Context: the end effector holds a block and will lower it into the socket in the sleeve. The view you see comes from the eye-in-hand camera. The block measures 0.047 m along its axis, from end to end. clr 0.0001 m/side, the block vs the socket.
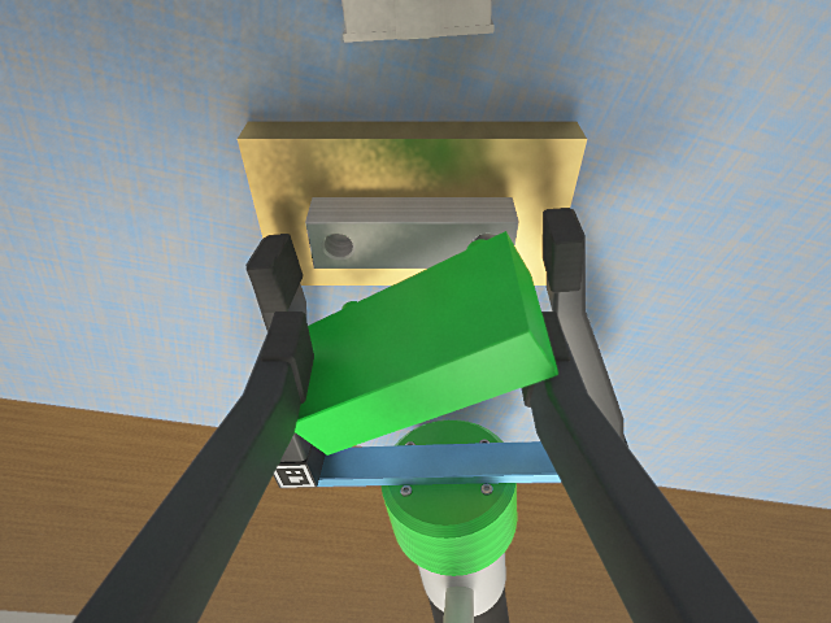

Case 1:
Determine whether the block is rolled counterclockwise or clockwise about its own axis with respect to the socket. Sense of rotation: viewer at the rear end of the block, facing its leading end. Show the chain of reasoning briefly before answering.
Across its leading end, its midline runs from [344, 314] to [493, 244]
Matched to the socket, that would run from [327, 281] to [501, 281]
So it's rolled about 32° counterclockwise
Final answer: Counterclockwise
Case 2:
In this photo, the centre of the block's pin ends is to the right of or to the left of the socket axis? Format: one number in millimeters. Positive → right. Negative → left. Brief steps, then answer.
Leading end at [414, 281], socket at [412, 247]
Gap along the axis ≈ 6.7 mm
Pushed straight in, it lands at [414, 268]
Its miss has a component of 2.0 px right
Scale that way ≈ 3.07 px/mm
Offset = 2.0 / 3.07 = 0.7 mm
Final answer: +0.7
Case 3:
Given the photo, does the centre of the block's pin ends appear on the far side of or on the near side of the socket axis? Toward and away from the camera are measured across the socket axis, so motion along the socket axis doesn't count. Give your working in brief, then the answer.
Leading end at [414, 281], socket at [412, 247]
Gap along the axis ≈ 6.7 mm
Pushed straight in, it lands at [414, 268]
Its miss has a component of 21.5 px to the far side
Scale that way ≈ 2.45 px/mm
Offset = 21.5 / 2.45 = 8.8 mm
Final answer: Far side
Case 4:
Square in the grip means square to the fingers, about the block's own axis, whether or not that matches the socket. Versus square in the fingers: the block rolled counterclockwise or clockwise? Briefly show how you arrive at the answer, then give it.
Across its leading end, its midline runs from [344, 314] to [493, 244]
Square in the fingers, that would run from [327, 281] to [501, 281]
So it's rolled about 32° counterclockwise
Final answer: Counterclockwise
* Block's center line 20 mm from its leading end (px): [414, 325]
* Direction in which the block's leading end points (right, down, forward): [0.00, -0.69, 0.73]
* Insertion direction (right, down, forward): [0.00, -0.69, 0.73]
